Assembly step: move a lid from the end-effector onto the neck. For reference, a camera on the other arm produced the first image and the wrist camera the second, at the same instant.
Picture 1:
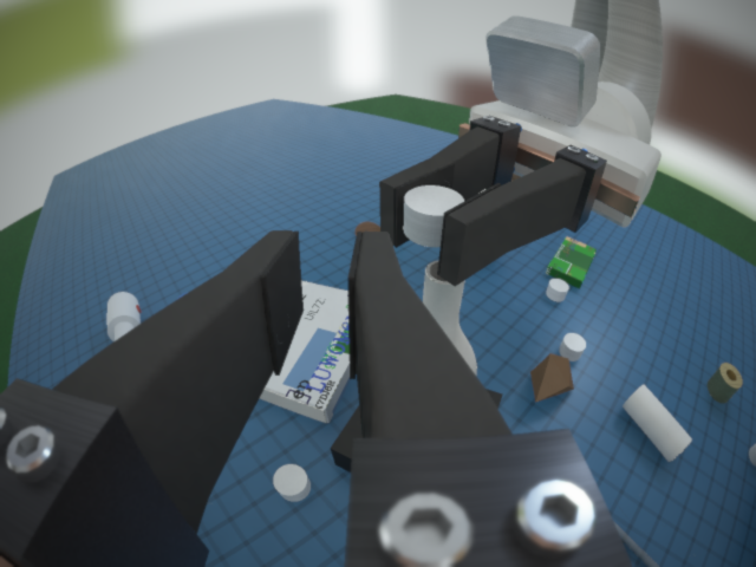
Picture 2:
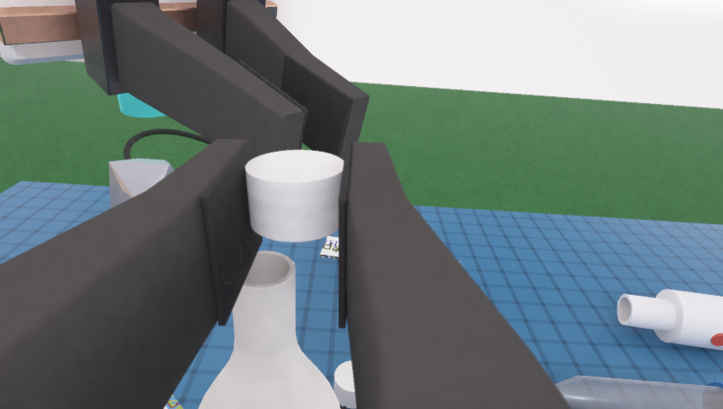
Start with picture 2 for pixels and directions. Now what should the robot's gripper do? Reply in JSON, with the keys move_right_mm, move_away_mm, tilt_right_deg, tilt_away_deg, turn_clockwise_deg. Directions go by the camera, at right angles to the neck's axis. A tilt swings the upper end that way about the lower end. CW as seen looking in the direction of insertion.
{"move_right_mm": -6.9, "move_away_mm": 1.5, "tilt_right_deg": 2, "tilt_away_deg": -4, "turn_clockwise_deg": 0}
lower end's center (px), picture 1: (432, 230)
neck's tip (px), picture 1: (445, 271)
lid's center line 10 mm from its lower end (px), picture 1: (434, 202)
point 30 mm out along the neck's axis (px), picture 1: (455, 183)
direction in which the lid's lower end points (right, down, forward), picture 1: [0.02, 0.73, 0.69]
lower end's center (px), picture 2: (298, 220)
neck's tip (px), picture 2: (262, 268)
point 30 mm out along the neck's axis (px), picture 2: (257, 123)
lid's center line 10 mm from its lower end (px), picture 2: (296, 170)
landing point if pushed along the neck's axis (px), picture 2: (298, 270)
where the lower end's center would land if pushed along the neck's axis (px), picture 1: (429, 261)

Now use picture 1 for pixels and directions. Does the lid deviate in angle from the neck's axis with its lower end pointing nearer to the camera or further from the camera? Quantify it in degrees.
4° further

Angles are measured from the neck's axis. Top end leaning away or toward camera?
toward
